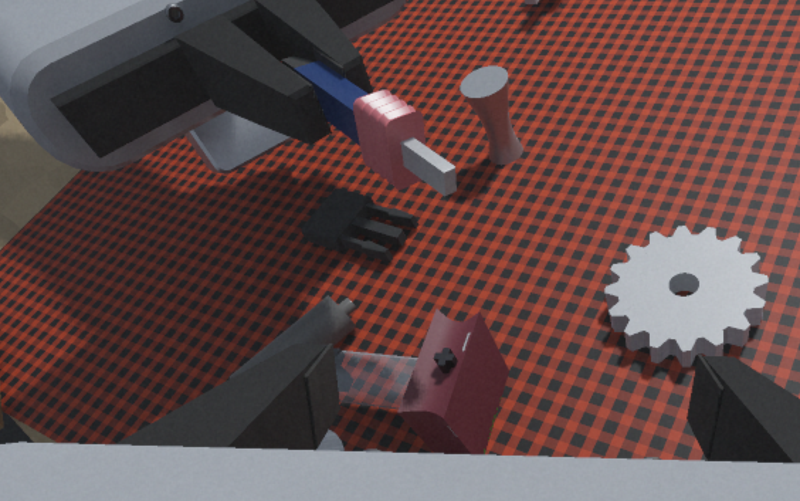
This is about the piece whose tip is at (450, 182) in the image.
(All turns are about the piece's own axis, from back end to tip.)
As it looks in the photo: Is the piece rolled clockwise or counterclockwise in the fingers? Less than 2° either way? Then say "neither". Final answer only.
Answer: Clockwise
